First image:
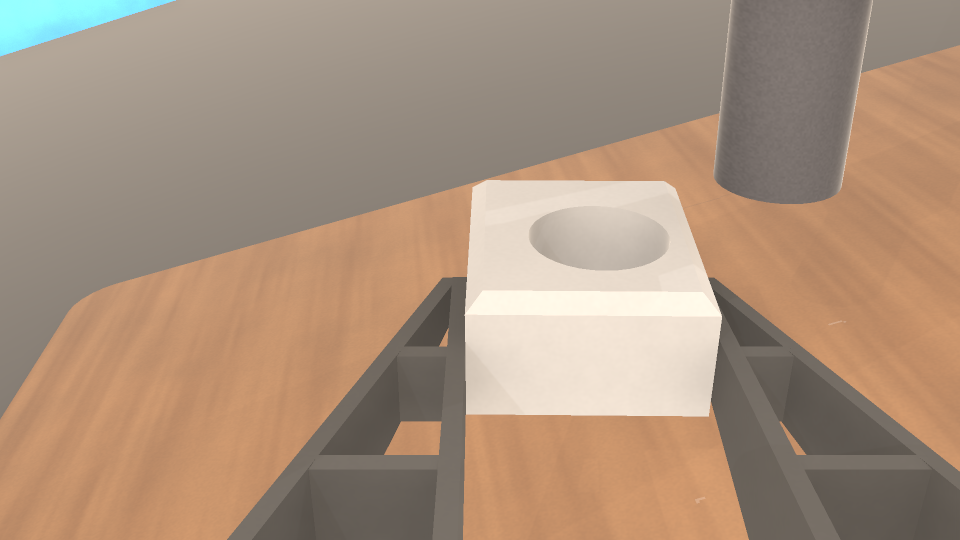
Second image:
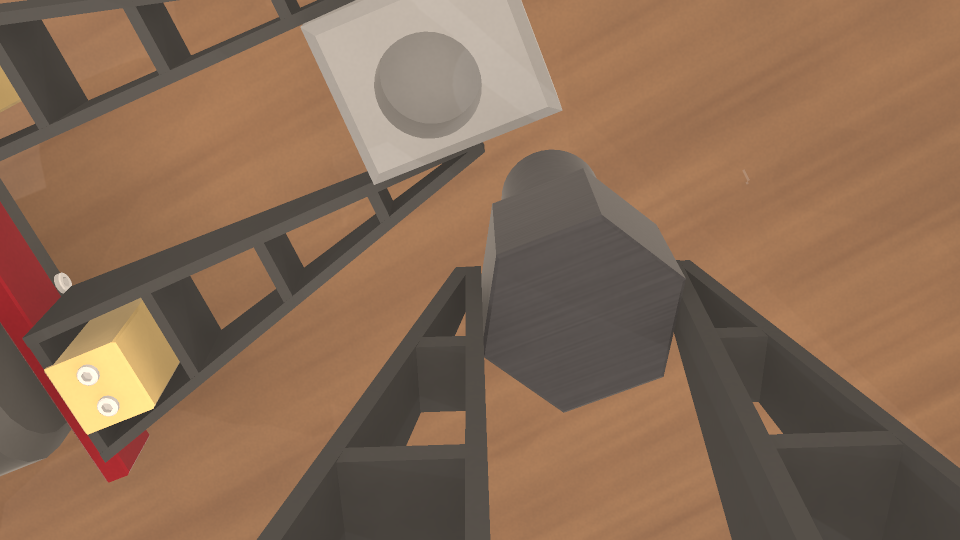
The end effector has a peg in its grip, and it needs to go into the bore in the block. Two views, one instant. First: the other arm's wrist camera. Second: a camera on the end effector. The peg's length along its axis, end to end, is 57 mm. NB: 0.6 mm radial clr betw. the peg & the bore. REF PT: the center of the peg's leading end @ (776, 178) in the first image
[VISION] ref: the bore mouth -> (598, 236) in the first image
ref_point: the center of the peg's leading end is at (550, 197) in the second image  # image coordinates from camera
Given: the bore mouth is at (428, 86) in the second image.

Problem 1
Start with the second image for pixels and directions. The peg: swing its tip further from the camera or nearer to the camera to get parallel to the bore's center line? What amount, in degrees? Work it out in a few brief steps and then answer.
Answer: Tip at (550, 197)
50 mm back along its center line: (577, 298)
If it were straight, that would be at (574, 304)
The difference has a component of 5.1 px nearer to the camera
At about 6.18 px/mm, that's 5.1 / 6.18 = 0.8 mm
Its rear end leans asin(0.8 / 50) = 1° that way, so its tip points further from the camera
=> 1° nearer

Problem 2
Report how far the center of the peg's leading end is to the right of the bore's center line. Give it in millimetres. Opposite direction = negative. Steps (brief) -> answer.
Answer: Tip at (550, 197), bore at (428, 86)
Gap along the axis ≈ 3.1 mm
Pushed straight in, it lands at (549, 192)
Its miss has a component of 116.1 px to the right
Scale that way ≈ 5.19 px/mm
Offset = 116.1 / 5.19 = 22.4 mm
=> 22.4

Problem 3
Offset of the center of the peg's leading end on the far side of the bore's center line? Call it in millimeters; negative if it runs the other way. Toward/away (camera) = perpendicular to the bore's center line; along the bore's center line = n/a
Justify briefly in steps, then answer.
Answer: The second image: tip at (550, 197), bore at (428, 86)
The first image: tip at (776, 178), bore at (598, 236)
Let g be the gap along the axis, d the offset away from the second image's camera, and s the offset to the right in the second image
s ≈ 22.4 mm
In the second image it looks 15.6 mm out along the axis: 0.21 g + 0.94 d - 0.27 s = 15.6
In the first image it looks 10.5 mm out along the axis: 0.89 g - 0.1 d + 0.44 s = 10.5
Solving: g = 3.2 mm, d = 22.3 mm
=> 22.3

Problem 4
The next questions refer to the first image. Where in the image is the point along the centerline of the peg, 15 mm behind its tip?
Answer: (789, 84)

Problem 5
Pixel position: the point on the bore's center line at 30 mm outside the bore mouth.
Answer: (611, 30)

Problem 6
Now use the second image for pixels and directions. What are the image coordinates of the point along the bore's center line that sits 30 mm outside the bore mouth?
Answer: (419, 125)

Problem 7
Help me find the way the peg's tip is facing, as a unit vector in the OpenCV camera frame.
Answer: [-0.02, -0.36, 0.93]

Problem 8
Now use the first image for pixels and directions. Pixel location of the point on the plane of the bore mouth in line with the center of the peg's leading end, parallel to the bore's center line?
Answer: (773, 196)

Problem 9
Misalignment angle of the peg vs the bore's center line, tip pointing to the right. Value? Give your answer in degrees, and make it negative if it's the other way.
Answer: 1
